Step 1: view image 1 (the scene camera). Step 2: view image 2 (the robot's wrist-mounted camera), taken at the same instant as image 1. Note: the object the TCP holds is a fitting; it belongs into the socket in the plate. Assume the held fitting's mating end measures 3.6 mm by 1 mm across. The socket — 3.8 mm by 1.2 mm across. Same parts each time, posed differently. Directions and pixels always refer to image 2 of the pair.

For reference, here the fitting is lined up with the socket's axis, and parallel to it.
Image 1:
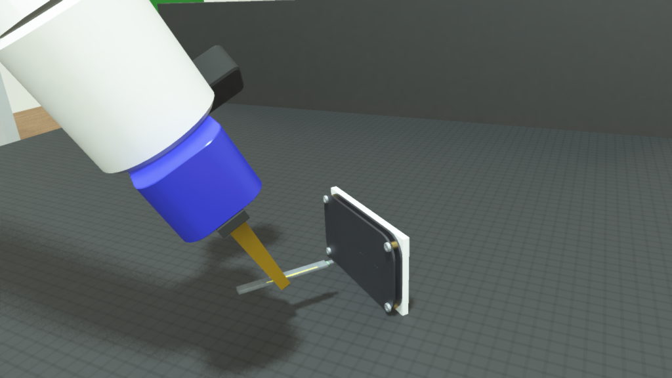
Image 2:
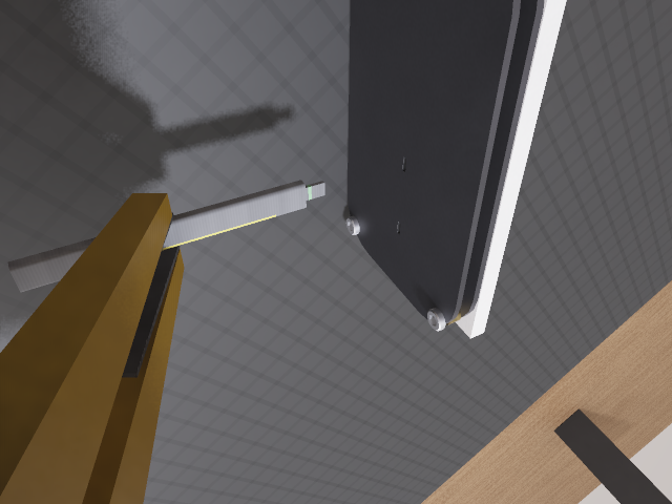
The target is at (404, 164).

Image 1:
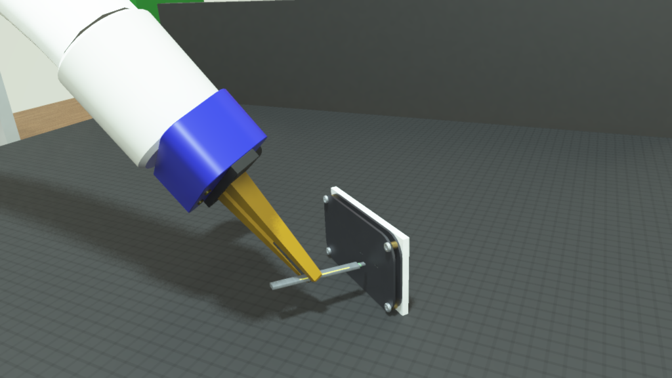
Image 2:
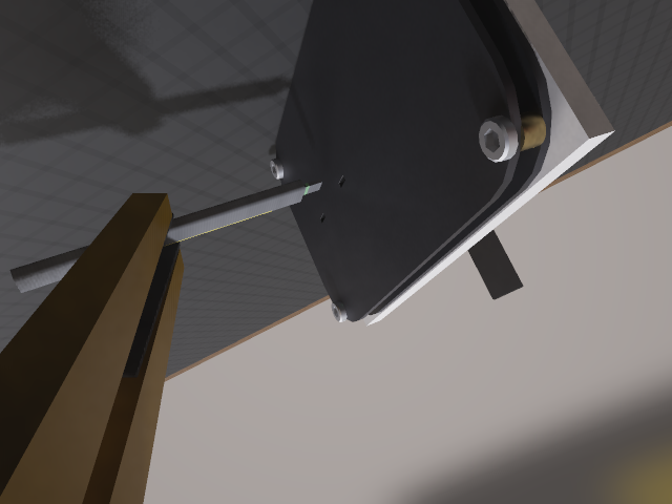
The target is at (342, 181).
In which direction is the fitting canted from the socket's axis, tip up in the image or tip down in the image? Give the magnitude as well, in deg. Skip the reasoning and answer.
up, 1.6°
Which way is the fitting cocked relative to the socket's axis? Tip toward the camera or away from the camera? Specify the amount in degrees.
away, 3.0°
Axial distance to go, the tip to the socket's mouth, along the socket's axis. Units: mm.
2.0 mm

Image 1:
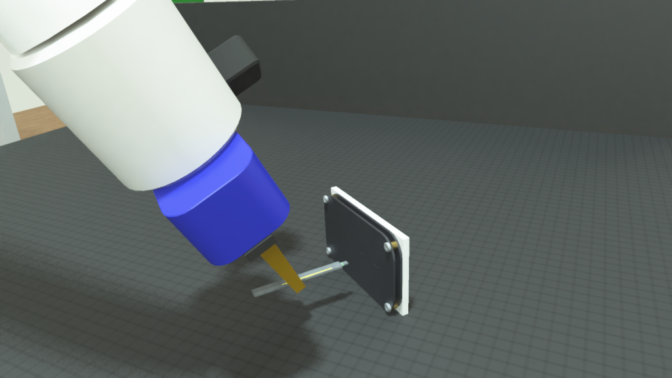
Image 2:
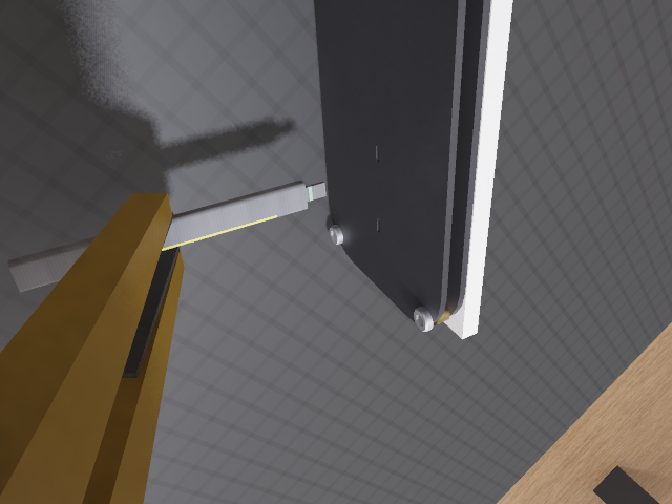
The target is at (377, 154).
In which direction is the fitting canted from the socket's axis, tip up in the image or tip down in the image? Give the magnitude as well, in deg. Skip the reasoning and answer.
down, 0.5°
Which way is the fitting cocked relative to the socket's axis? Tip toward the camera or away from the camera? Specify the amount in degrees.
toward, 1.0°
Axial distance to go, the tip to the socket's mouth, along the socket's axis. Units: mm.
14.3 mm

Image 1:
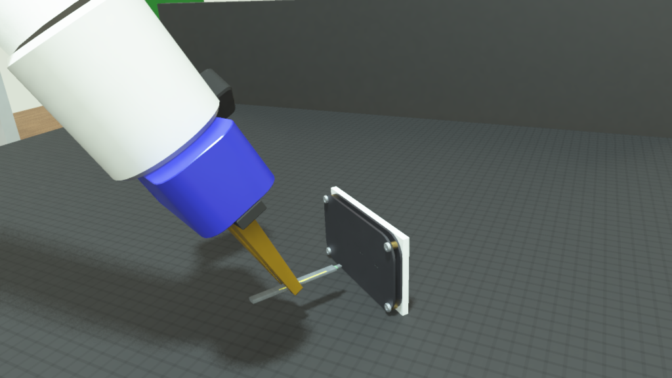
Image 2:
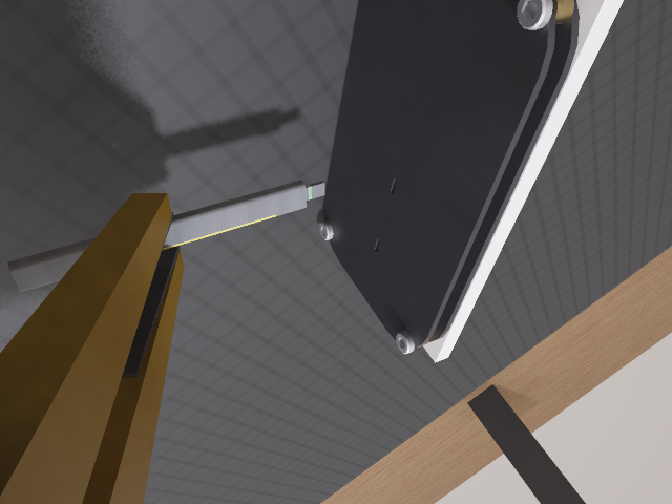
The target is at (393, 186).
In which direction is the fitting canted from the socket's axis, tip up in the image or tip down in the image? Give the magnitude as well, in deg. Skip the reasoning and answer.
up, 3.9°
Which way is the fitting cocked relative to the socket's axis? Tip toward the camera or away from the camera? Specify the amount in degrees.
toward, 4.3°
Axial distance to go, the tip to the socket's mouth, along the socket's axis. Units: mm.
16.9 mm

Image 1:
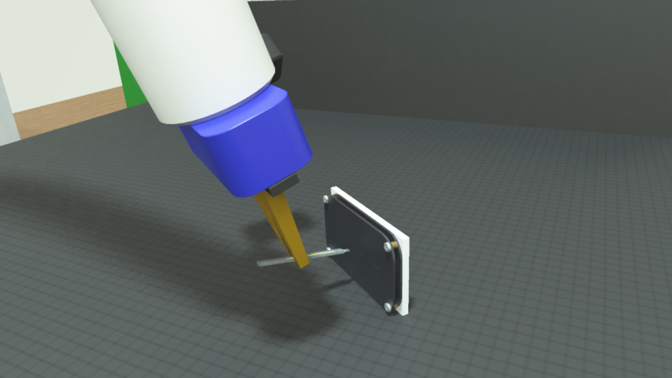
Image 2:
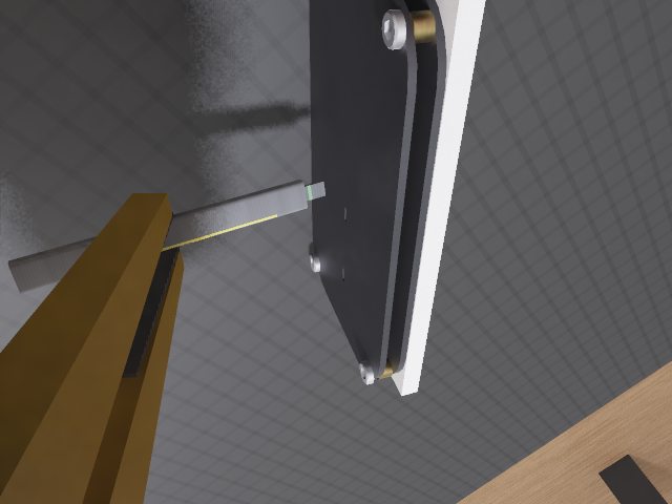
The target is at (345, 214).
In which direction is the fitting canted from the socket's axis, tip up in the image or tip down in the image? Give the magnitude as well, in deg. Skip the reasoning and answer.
up, 6.0°
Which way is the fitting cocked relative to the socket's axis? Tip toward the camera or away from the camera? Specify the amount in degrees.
away, 6.5°
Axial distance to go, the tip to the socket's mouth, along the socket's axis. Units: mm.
5.6 mm

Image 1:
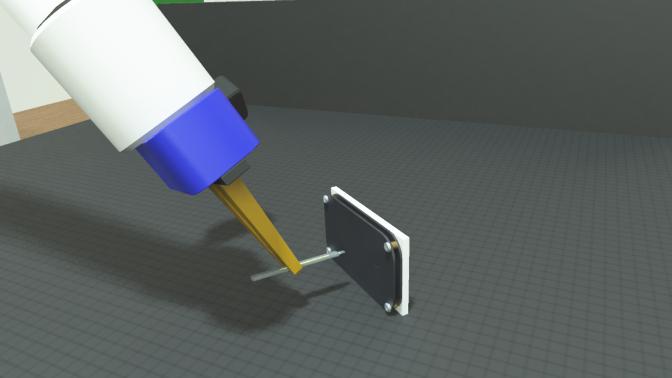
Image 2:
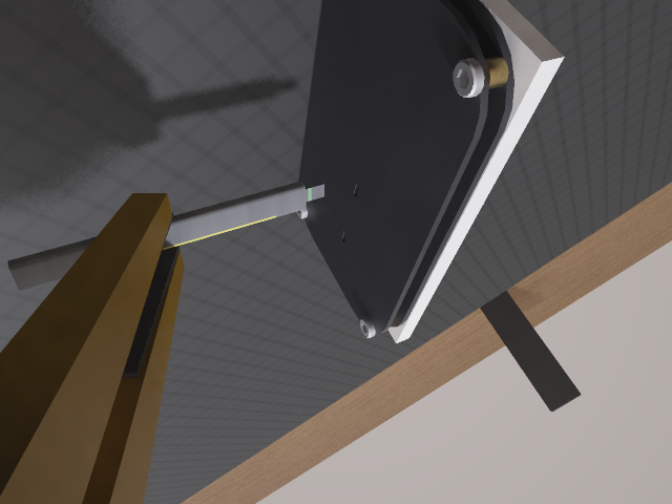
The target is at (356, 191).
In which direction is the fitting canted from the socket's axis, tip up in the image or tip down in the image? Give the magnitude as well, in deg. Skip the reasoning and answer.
down, 0.2°
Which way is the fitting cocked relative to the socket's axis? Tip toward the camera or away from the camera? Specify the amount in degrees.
away, 0.4°
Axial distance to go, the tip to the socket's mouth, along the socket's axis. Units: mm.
10.7 mm
